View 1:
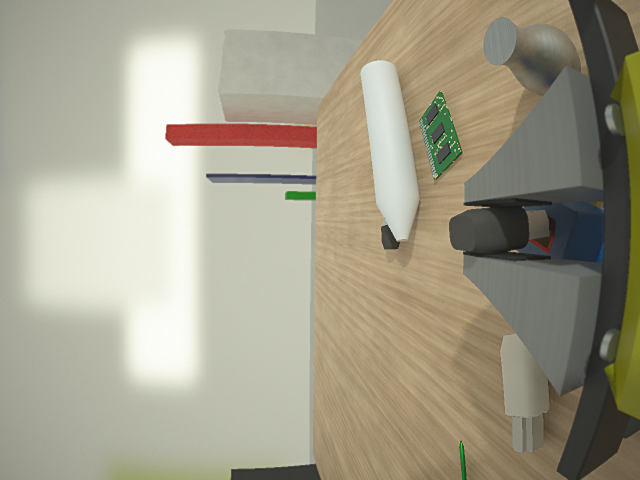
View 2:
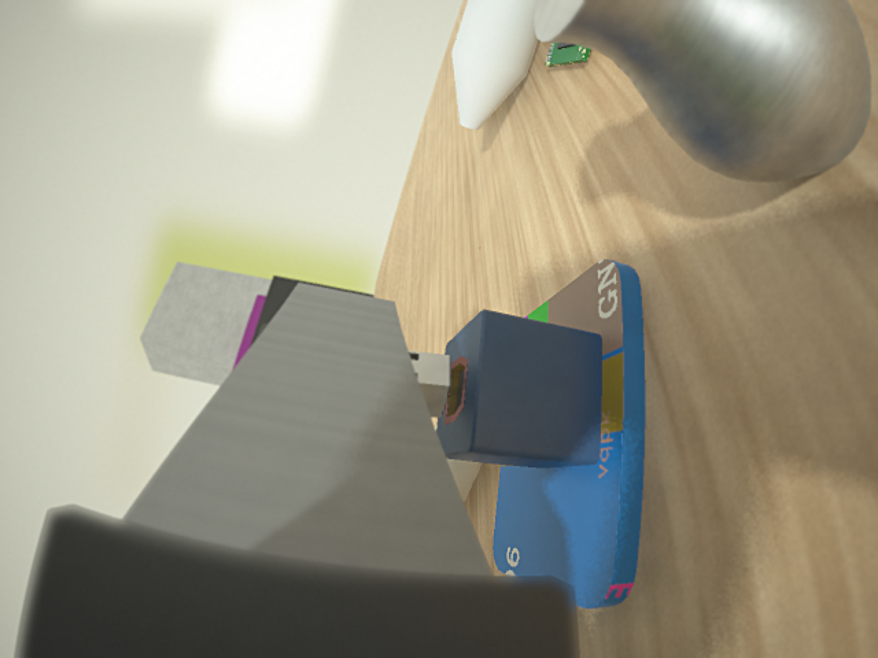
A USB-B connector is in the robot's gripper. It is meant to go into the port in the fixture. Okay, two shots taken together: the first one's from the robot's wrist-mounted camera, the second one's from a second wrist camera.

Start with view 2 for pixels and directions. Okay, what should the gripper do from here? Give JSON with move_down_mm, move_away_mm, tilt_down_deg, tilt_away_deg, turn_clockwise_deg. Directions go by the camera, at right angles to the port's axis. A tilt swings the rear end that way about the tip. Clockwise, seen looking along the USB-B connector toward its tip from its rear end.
{"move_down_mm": 0.5, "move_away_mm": 2.4, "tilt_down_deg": -3, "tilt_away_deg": -6, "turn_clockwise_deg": 22}
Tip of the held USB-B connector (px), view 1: (539, 222)
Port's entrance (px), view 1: (541, 230)
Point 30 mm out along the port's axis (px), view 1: (464, 229)
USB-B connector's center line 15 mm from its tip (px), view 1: (503, 227)
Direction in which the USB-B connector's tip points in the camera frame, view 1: [0.98, -0.11, 0.19]
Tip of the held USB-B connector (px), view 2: (446, 384)
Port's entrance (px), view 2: (456, 389)
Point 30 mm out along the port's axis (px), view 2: (267, 355)
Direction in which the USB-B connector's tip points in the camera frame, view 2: [0.99, 0.12, 0.12]
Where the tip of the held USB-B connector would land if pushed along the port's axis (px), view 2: (460, 386)
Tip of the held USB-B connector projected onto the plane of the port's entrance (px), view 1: (544, 223)
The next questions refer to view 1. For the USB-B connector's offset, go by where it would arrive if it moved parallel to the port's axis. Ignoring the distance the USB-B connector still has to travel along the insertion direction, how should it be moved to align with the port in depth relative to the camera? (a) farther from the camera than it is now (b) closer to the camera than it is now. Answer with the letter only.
a
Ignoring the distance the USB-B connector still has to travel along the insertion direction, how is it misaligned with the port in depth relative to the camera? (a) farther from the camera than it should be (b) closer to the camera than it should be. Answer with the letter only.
b
